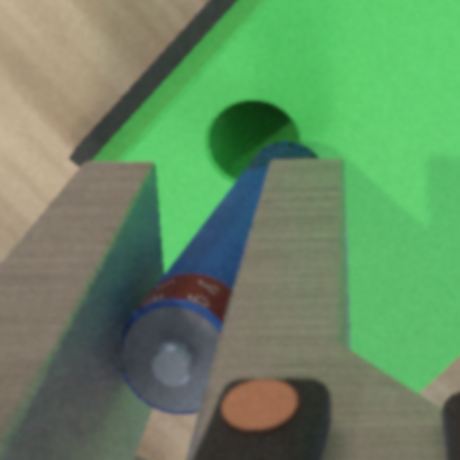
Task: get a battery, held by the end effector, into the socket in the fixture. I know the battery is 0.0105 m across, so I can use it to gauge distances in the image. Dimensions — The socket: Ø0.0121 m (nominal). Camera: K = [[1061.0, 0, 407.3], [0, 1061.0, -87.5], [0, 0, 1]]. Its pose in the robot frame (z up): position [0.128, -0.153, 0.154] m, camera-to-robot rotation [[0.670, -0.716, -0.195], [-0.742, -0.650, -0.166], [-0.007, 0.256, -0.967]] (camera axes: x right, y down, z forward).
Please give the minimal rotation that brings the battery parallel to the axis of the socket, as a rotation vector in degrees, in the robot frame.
[10, -3, 0]
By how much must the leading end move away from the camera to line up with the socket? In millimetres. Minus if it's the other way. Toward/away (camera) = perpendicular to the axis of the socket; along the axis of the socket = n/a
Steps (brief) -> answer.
Leading end at (288, 180), socket at (253, 144)
Gap along the axis ≈ 5.7 mm
Pushed straight in, it lands at (293, 158)
Its miss has a component of 4.3 px farther from the camera
Scale that way ≈ 6.88 px/mm
Offset = 4.3 / 6.88 = 0.6 mm
=> -0.6
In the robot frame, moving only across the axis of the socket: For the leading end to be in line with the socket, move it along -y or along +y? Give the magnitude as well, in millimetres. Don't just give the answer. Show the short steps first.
Move right ≈ -5.5 mm, along [0.44, -0.90, 0.00]
Move farther from the camera ≈ -0.6 mm, along [-0.90, -0.44, 0.00]
y: -5.5 × -0.9 + -0.6 × -0.44 = 5.2 mm
=> +y, 5.2 mm
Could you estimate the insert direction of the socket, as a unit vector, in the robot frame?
[0.00, 0.00, -1.00]
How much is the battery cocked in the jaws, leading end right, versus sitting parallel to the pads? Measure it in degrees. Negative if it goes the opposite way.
6
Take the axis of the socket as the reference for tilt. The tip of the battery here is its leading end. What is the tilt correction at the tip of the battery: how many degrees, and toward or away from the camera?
7° toward the camera
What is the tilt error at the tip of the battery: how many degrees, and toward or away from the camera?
7° away from the camera
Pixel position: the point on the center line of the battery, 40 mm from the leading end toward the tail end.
(189, 336)
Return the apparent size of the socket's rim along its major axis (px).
92 px
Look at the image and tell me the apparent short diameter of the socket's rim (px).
83 px
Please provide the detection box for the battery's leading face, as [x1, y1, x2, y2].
[249, 141, 327, 218]
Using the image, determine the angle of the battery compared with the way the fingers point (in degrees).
9°
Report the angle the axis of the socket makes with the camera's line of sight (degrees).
28°
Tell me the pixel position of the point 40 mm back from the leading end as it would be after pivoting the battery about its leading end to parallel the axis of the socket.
(237, 401)
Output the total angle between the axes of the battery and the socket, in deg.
11°
